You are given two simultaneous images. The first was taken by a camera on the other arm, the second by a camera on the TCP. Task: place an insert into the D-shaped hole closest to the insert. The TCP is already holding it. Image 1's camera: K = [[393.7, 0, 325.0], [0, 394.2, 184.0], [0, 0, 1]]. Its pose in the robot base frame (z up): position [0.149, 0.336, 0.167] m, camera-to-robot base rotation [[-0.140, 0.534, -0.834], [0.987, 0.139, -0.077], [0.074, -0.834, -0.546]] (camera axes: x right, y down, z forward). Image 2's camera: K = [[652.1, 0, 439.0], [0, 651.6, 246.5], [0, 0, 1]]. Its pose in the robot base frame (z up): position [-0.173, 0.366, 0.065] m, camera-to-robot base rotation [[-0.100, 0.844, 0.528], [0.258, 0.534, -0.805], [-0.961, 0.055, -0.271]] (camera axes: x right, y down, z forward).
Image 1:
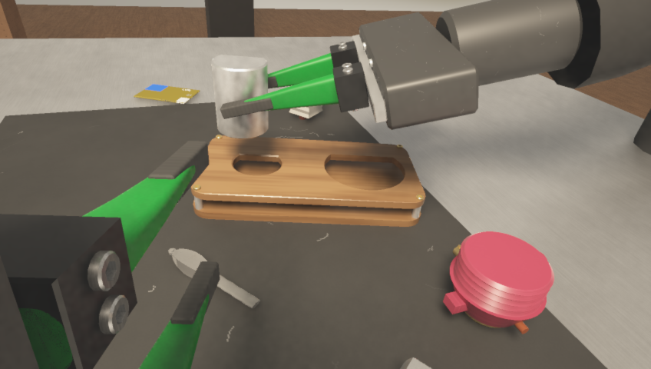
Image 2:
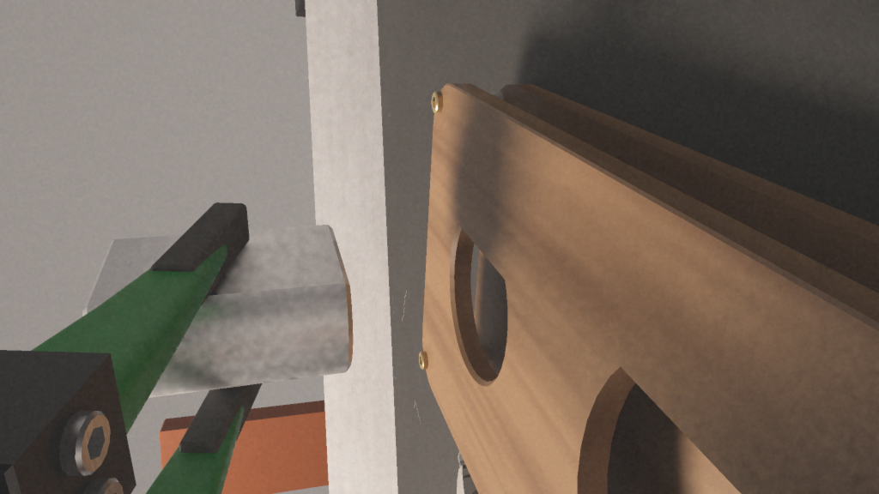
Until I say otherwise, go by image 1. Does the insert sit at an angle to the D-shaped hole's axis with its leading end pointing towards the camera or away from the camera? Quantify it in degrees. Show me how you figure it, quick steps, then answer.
If it were straight, the insert would be seen about 65° from end-on
It's seen about 63° from end-on
Its rear end leans 65 - 63 = 2° towards the camera, so its leading end points away from the camera
=> 2° away
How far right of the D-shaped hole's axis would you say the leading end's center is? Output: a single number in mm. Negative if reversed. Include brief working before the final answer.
Leading end at (243, 127), D-shaped hole at (257, 162)
Gap along the axis ≈ 27.0 mm
Pushed straight in, it lands at (244, 161)
Its miss has a component of 12.7 px left
Scale that way ≈ 1.4 px/mm
Offset = 12.7 / 1.4 = 9.1 mm
=> -9.1
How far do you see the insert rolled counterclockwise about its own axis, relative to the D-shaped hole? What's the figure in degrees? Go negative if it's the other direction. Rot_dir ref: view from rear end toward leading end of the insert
-3
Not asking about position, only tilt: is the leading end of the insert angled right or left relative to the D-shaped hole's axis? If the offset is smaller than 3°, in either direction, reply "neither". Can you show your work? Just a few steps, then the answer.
Leading end at (243, 127)
30 mm back along its center line: (241, 85)
If it were straight, that would be at (241, 85)
The difference has a component of 0.4 px left
At about 1.59 px/mm, that's 0.4 / 1.59 = 0.3 mm
Its rear end leans asin(0.3 / 30) = 1° that way, so its leading end points right
=> neither
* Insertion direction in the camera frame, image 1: [-0.07, 0.83, 0.55]
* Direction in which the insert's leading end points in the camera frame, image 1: [-0.07, 0.82, 0.57]
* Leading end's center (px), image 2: (341, 291)
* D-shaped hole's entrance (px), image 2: (475, 297)
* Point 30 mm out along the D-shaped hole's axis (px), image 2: (333, 309)
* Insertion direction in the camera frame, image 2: [0.96, -0.06, 0.27]
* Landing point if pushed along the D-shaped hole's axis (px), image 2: (461, 282)
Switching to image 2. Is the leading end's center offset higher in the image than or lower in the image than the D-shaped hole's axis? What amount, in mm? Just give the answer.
3.5 mm higher
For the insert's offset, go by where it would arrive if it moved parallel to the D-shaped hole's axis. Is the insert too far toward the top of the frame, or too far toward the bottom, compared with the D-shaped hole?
Too far toward the top
